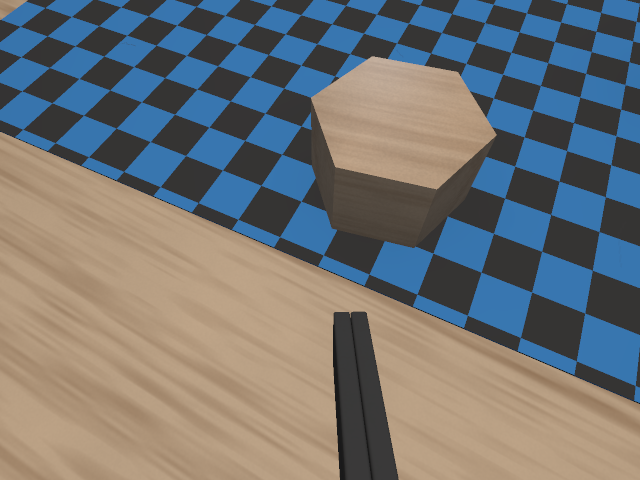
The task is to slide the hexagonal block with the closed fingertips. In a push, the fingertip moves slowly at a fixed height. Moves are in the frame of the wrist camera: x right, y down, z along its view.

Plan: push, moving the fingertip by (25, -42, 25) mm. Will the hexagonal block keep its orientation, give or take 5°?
No

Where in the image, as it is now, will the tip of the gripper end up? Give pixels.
(414, 201)

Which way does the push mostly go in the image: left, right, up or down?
up

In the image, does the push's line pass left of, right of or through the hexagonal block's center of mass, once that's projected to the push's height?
Right of it

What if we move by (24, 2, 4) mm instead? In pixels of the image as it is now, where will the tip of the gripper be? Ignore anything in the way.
(425, 338)

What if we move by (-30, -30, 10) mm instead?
(253, 236)
